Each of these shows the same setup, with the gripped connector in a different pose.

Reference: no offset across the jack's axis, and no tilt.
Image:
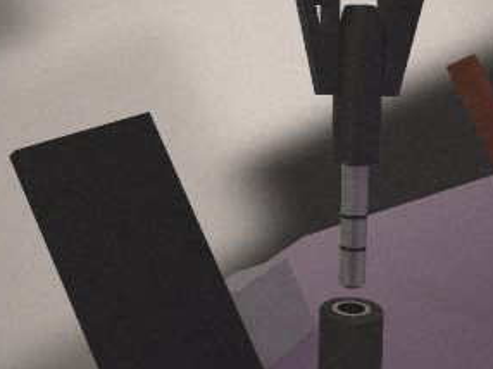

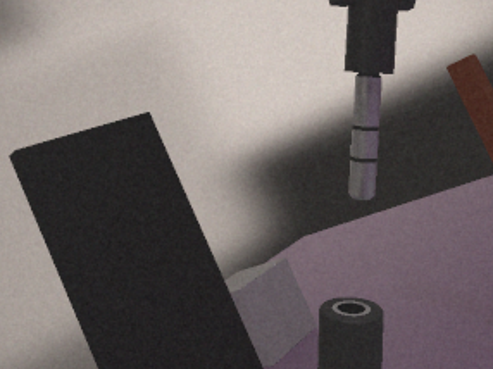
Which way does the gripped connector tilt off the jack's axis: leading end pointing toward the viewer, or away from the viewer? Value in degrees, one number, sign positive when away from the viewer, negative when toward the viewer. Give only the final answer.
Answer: +2

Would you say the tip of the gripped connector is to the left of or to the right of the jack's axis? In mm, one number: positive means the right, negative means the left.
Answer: +1.7

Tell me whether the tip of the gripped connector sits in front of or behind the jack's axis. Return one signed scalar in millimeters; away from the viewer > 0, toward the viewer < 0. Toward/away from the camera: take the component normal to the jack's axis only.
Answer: +0.5
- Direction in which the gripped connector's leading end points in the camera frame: [-0.05, 1.00, 0.06]
